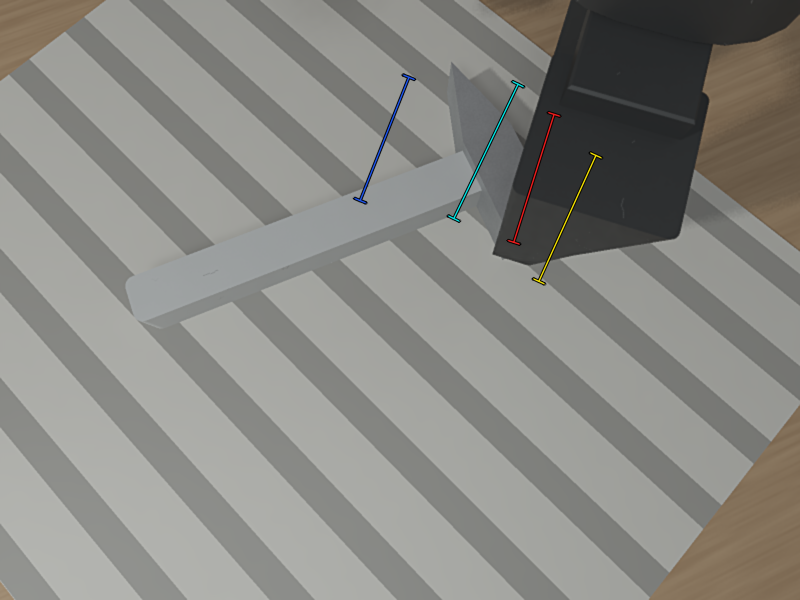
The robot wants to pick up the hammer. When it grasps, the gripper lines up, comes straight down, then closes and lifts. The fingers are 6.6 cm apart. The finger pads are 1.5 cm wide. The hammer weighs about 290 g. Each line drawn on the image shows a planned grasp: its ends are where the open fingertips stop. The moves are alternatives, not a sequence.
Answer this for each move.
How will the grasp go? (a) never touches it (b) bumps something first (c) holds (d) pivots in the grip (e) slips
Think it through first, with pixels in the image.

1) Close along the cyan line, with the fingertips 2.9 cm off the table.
Open fingertips: (453, 218) and (518, 84)
Way in: clear.
Between the pads: nothing. They close 0.7 cm short of it.
Answer: a

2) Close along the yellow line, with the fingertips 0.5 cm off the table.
Open fingertips: (538, 281) and (595, 155)
Way in: clear.
The fingers overlap it by 1.7 cm from their tips.
They meet a corner or a slope.
That's too steep for friction to hold.
Answer: e
